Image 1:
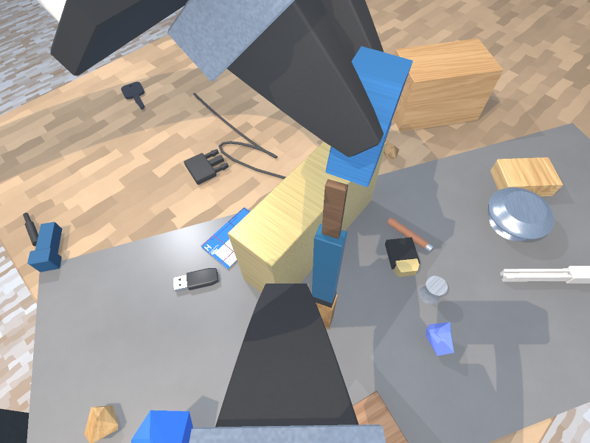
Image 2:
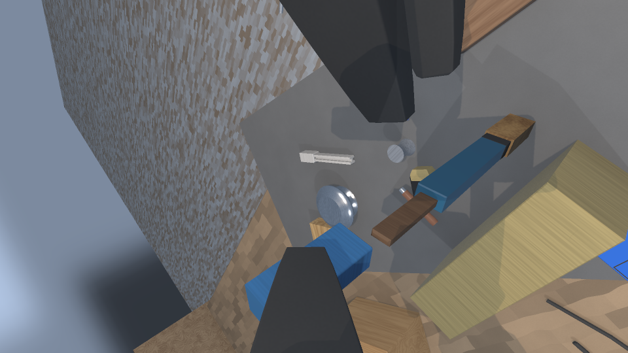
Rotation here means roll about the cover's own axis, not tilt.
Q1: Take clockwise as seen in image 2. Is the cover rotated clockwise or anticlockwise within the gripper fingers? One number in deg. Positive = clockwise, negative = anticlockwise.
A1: 0
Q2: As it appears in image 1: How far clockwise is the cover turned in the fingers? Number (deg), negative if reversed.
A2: 0
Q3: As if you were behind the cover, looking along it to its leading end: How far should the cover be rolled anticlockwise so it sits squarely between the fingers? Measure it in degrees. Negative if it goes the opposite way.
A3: 0
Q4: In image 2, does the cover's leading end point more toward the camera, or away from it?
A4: Away
